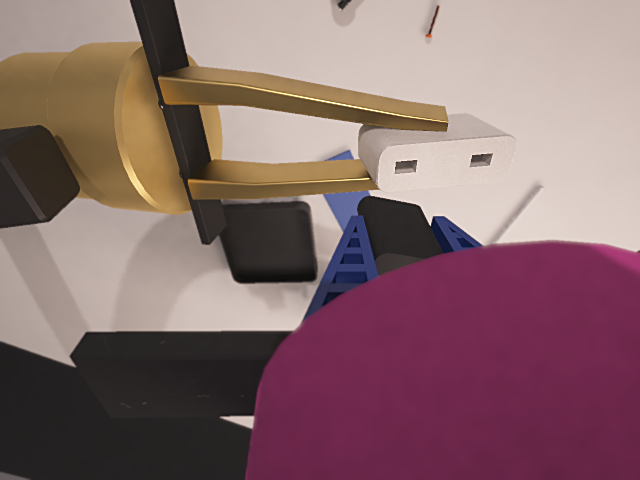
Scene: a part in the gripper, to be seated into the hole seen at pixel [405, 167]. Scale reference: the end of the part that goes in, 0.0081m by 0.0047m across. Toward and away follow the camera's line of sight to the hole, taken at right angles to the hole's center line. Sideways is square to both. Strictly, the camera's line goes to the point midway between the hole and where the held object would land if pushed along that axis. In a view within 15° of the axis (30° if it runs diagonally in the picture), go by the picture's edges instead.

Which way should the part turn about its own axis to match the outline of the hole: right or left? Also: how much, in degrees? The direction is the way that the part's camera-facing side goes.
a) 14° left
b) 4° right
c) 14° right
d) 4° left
a
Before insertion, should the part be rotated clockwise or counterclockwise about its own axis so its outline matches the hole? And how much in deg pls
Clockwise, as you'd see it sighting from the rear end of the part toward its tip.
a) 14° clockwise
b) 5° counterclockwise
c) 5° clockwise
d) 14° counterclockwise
d
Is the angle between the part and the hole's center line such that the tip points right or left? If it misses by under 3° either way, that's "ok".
Right
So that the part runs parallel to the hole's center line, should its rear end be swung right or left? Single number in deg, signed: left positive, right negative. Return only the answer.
-5
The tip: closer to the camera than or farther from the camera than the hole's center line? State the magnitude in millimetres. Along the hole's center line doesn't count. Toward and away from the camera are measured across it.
Farther, 0.5 mm
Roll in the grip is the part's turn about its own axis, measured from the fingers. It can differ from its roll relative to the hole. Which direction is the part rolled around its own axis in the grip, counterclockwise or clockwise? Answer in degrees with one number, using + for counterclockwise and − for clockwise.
-11
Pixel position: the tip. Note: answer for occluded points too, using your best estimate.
(386,203)
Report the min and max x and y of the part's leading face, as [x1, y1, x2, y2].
[377, 197, 396, 208]
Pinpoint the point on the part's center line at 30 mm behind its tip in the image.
(405,254)
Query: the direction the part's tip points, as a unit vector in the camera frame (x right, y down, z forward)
[-0.02, -0.58, 0.81]
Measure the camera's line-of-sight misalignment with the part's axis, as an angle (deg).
31°
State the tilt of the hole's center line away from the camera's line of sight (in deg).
31°
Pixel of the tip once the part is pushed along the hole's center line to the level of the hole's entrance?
(378,189)
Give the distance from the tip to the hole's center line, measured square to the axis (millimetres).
13.0 mm
